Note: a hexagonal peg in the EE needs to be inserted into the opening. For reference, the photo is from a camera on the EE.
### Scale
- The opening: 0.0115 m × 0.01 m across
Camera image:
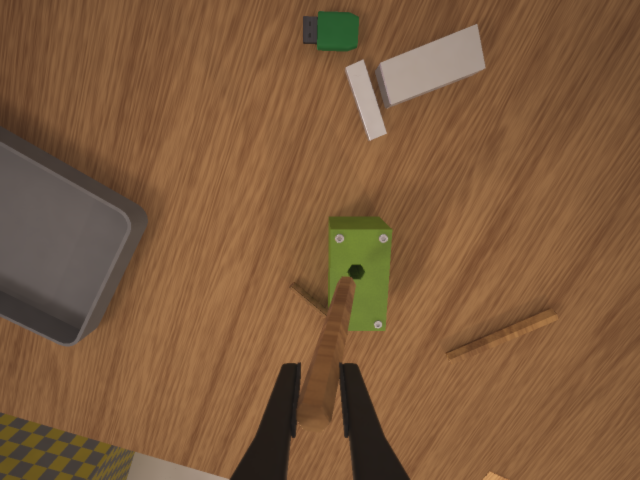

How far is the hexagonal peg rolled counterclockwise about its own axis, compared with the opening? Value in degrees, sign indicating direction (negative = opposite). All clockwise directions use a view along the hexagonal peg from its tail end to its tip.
0.0

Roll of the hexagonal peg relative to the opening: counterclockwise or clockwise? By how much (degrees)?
0.0°

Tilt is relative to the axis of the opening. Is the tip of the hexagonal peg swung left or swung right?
It's swung right.

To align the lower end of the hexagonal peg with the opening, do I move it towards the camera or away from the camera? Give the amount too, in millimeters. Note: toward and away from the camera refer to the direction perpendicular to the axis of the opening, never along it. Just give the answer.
3.2 mm away

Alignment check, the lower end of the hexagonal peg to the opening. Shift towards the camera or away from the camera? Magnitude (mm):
3.2 mm away

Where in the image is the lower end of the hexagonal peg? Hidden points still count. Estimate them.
x=346, y=283

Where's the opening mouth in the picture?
x=356, y=272

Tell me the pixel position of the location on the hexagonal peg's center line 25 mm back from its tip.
x=341, y=304

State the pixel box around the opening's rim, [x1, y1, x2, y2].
[347, 264, 364, 279]

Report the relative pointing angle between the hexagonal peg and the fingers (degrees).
11.1

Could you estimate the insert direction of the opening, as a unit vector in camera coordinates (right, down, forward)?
[0.00, -0.27, 0.96]

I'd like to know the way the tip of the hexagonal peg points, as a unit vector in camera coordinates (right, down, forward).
[0.19, -0.27, 0.94]

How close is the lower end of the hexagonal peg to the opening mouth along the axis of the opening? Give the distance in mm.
20.6 mm

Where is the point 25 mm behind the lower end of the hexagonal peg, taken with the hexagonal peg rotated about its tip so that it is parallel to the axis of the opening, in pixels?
x=351, y=305

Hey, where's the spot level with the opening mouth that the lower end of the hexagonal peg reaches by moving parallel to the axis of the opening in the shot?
x=343, y=270
